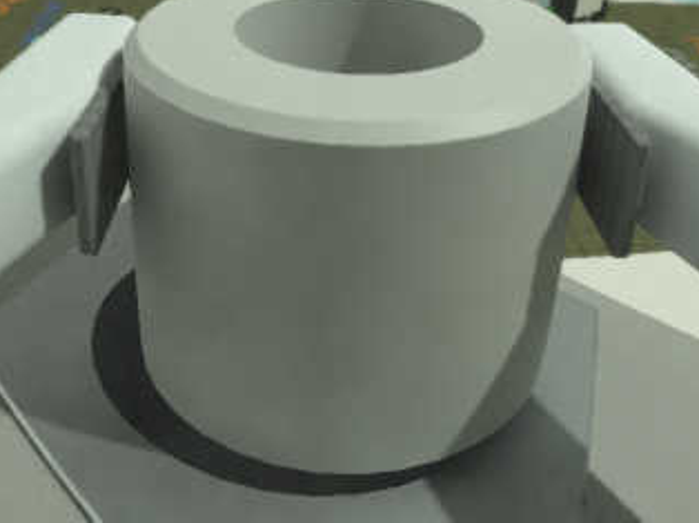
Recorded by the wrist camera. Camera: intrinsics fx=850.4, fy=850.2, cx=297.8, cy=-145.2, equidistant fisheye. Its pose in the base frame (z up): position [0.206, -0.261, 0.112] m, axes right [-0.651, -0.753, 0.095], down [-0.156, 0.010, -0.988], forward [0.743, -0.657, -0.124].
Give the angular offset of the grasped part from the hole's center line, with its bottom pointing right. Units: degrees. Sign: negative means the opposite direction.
4

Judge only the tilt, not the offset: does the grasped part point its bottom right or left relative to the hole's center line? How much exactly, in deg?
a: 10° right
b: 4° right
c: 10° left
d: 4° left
b

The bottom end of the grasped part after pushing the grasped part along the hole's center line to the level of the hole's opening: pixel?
(341, 341)

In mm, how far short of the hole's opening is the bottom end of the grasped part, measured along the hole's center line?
2 mm

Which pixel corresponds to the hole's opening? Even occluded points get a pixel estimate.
(305, 340)

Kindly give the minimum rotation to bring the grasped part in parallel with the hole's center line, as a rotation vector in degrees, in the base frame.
[3, -3, 0]

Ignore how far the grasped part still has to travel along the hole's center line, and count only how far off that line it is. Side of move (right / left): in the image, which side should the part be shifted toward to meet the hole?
Left

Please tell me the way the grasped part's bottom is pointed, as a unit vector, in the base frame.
[-0.04, -0.06, -1.00]

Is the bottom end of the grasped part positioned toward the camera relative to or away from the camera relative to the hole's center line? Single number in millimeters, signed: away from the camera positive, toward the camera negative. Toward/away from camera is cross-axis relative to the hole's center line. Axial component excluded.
1

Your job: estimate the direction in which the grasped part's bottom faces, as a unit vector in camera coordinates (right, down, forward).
[-0.02, 0.99, 0.13]

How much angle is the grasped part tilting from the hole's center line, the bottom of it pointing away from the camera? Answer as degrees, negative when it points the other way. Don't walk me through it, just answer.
1

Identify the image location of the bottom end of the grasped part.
(343, 329)

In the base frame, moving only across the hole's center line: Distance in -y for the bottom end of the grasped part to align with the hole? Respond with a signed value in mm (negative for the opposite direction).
-3

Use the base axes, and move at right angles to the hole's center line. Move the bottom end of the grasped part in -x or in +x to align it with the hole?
+x

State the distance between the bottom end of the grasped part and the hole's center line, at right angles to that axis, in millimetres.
4 mm
